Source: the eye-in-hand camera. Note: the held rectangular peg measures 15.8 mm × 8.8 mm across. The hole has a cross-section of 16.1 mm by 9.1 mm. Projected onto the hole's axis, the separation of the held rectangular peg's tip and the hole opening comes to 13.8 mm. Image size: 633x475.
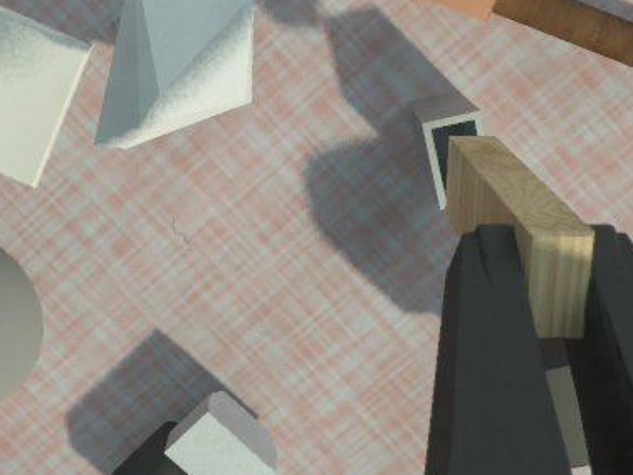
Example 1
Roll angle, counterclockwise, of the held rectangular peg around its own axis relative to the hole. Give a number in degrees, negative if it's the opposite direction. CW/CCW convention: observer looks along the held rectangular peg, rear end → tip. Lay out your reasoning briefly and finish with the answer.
Across its tip, its midline runs from (449, 175) to (489, 175)
Matched to the hole, that would run from (449, 179) to (489, 170)
So it's rolled about 14° clockwise
=> -14

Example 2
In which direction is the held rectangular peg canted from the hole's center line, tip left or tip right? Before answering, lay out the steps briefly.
Tip at (469, 175)
30 mm back along its center line: (517, 237)
If it were straight, that would be at (509, 229)
The difference has a component of 8.7 px right
At about 6.5 px/mm, that's 8.7 / 6.5 = 1.3 mm
Its rear end leans asin(1.3 / 30) = 2° that way, so its tip points left
=> left

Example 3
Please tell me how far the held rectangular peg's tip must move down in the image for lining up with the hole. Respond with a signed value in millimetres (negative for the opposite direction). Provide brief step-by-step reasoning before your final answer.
Tip at (469, 175), hole at (460, 160)
Gap along the axis ≈ 13.8 mm
Pushed straight in, it lands at (455, 156)
Its miss has a component of 4.3 px up in the image
Scale that way ≈ 4.62 px/mm
Offset = 4.3 / 4.62 = 0.9 mm
=> 0.9

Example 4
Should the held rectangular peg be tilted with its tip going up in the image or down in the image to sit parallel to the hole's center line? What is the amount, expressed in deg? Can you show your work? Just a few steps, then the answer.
Tip at (469, 175)
30 mm back along its center line: (517, 237)
If it were straight, that would be at (509, 229)
The difference has a component of 7.1 px down in the image
At about 6.12 px/mm, that's 7.1 / 6.12 = 1.2 mm
Its rear end leans asin(1.2 / 30) = 2° that way, so its tip points up in the image
=> down, 2 deg

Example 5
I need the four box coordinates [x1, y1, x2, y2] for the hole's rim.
[430, 119, 489, 201]

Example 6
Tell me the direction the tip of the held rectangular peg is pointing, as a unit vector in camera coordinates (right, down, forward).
[0.00, -0.22, 0.98]

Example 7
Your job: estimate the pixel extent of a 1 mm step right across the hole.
4.8
